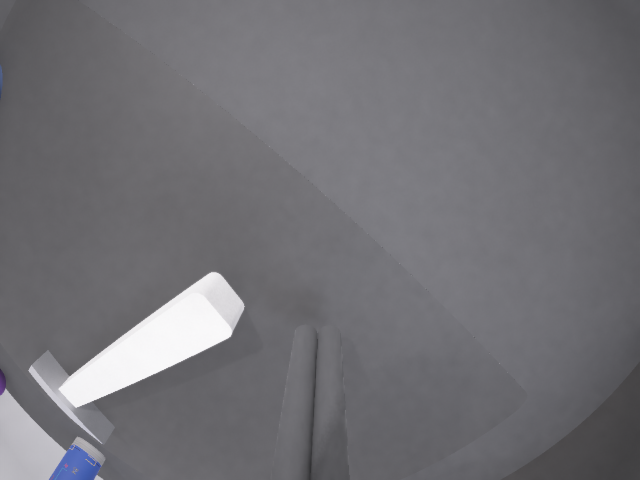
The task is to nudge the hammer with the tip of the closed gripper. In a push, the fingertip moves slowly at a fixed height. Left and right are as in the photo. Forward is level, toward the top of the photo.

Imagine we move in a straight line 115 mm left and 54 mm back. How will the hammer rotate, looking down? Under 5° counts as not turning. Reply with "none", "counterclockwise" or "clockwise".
none
